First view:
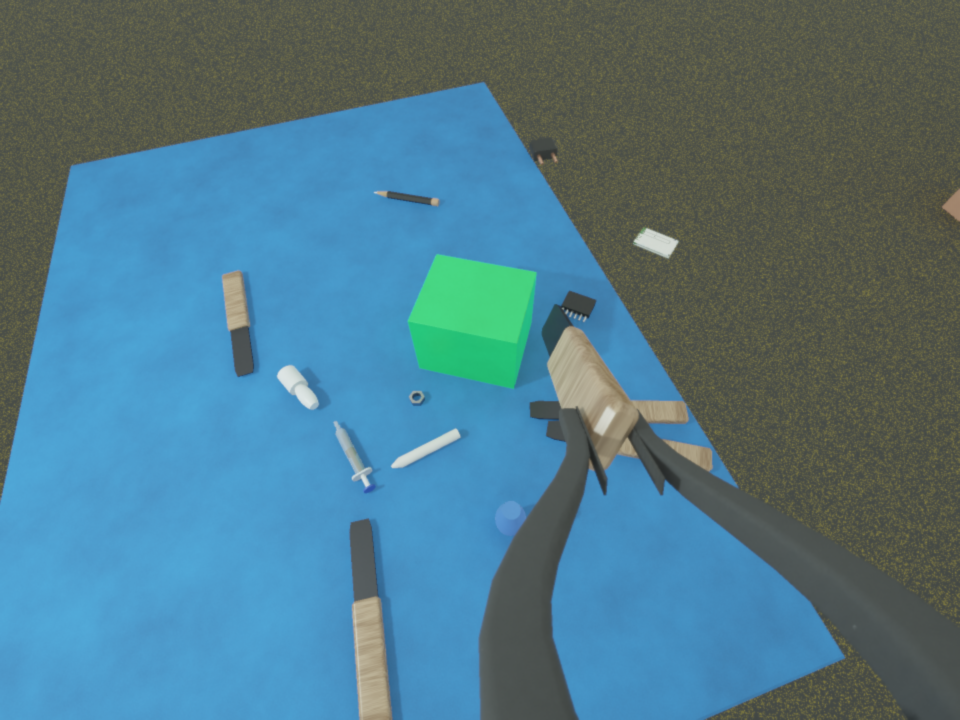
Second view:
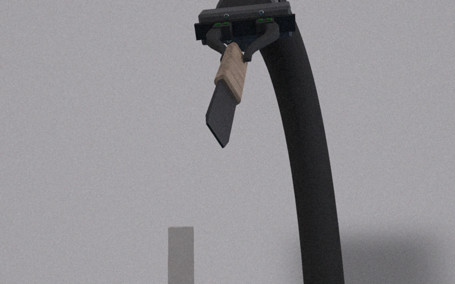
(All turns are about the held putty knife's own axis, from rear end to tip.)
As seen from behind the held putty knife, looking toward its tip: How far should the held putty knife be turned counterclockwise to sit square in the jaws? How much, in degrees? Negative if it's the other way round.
+25

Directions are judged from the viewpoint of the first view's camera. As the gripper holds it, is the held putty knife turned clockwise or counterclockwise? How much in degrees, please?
25° clockwise

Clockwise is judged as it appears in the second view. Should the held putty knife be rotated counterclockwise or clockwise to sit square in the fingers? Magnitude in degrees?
25° clockwise
